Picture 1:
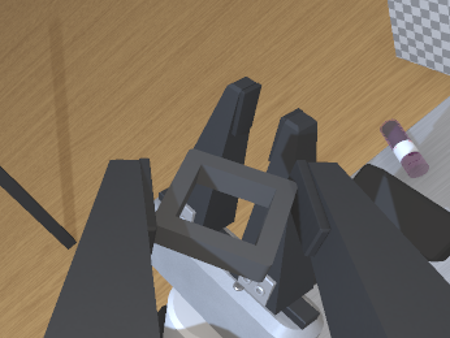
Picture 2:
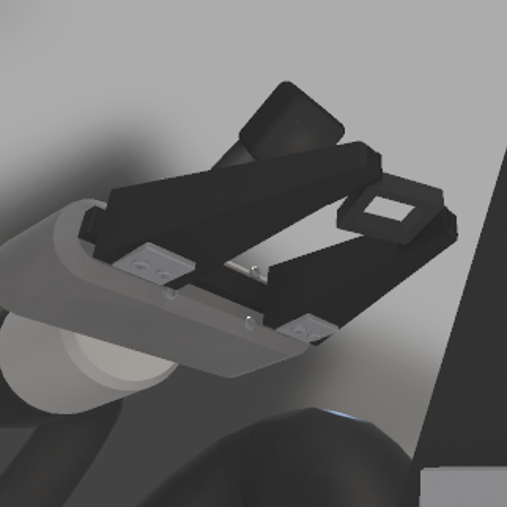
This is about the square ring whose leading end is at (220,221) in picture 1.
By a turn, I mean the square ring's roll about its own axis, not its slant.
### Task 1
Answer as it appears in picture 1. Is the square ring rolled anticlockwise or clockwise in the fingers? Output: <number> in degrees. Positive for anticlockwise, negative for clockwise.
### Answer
-26.0
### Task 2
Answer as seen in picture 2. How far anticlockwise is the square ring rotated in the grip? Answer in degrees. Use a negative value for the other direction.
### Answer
26.0
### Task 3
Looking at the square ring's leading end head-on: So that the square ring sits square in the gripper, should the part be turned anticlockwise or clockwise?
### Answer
Clockwise
